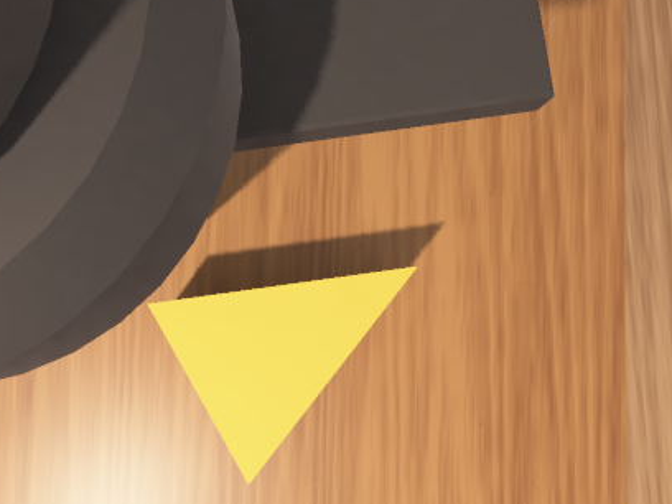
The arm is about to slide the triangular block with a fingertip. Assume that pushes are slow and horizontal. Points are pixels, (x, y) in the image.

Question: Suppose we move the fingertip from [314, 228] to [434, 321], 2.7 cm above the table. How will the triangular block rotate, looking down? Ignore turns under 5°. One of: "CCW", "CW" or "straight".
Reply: CW

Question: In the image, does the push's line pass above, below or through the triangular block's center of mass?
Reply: Above it

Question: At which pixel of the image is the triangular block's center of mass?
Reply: [273, 347]
